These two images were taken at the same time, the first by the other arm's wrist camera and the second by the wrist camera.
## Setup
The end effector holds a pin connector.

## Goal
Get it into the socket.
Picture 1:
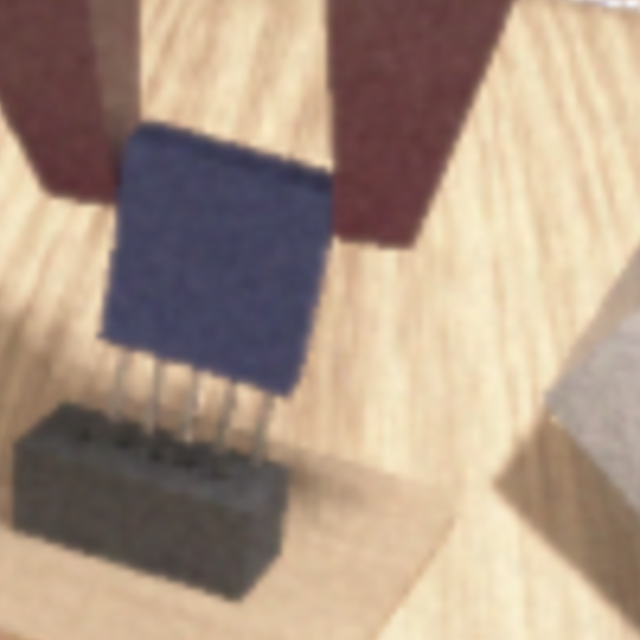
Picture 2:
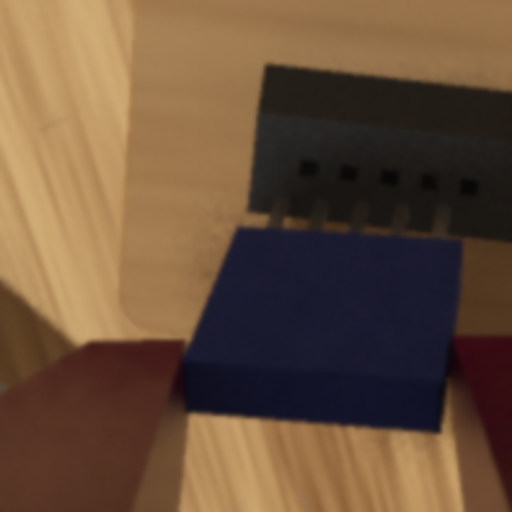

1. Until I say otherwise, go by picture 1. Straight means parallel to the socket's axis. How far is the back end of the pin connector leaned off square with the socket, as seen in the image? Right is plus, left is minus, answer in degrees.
5.0°
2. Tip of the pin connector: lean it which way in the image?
Right
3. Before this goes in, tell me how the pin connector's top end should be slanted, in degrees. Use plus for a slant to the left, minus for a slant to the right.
+5.0°
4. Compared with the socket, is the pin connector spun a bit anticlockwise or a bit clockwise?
anticlockwise
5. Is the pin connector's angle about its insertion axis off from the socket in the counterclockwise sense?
Yes.
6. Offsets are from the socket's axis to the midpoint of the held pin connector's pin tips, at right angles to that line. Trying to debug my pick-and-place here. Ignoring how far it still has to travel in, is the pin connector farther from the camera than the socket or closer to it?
Farther
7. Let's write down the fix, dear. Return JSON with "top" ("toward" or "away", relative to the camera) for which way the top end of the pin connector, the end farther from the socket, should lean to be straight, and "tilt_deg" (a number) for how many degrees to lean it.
{"top": "away", "tilt_deg": 4.7}
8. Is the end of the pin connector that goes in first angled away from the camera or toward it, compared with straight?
away
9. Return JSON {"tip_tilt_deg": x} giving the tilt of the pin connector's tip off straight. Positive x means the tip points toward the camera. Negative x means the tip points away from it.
{"tip_tilt_deg": -4.7}
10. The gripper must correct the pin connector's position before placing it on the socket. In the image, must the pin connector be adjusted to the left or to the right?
To the left
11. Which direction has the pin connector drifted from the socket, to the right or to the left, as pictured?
It has drifted to the right.
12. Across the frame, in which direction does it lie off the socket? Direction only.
right
